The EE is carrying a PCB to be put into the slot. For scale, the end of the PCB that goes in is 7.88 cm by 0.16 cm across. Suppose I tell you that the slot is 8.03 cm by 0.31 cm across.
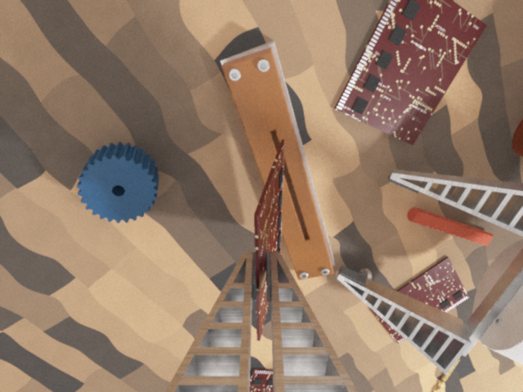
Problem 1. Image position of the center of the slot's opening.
(291, 190)

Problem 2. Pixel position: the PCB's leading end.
(281, 201)

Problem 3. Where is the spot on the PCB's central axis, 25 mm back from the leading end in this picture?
(273, 228)

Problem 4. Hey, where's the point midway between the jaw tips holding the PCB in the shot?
(261, 261)

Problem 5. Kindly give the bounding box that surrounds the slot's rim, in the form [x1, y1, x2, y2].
[270, 131, 309, 240]

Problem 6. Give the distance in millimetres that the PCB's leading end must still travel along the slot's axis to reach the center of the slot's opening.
12 mm

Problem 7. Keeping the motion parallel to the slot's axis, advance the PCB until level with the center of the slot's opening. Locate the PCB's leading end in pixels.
(281, 190)

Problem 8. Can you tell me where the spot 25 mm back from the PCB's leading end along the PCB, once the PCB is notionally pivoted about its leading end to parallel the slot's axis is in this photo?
(280, 227)

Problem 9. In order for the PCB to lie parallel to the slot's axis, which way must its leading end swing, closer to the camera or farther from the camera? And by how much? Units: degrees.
2° farther

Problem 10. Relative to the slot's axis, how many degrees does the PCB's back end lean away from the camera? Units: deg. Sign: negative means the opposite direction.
2

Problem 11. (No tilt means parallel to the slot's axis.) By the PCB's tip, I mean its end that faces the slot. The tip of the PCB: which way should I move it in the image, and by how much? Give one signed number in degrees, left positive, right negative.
9°

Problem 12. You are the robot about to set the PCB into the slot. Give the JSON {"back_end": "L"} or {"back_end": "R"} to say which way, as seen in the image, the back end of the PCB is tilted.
{"back_end": "L"}

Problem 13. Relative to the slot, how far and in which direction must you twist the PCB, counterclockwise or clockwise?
Twist it 18° counterclockwise.
